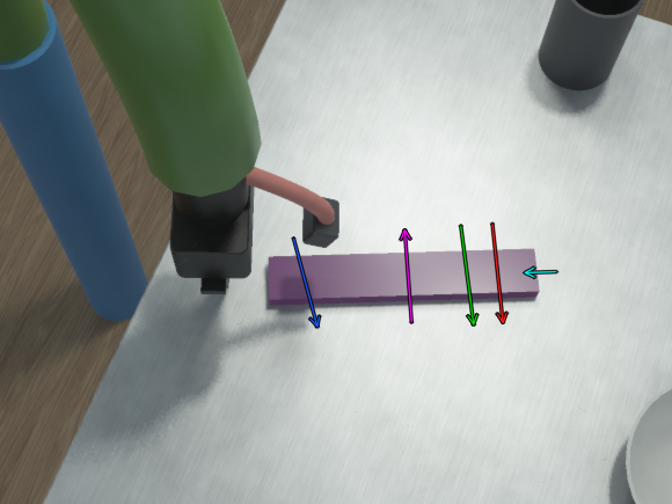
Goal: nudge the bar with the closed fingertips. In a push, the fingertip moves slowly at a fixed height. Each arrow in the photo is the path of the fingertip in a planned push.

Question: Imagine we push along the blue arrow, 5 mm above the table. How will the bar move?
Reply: It slides, and turns counterclockwise by about 30° (seen from above).
